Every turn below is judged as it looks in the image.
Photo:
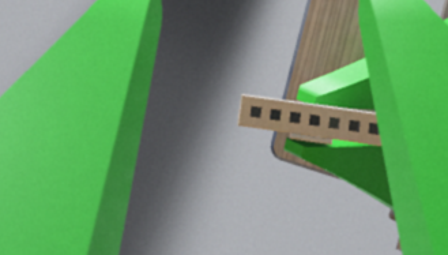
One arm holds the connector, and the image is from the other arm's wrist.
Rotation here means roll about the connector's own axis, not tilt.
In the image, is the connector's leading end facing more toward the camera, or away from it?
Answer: toward
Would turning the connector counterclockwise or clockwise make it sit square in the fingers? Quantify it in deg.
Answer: clockwise, 7°
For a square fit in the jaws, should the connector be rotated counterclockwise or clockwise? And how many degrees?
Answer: clockwise, 7°
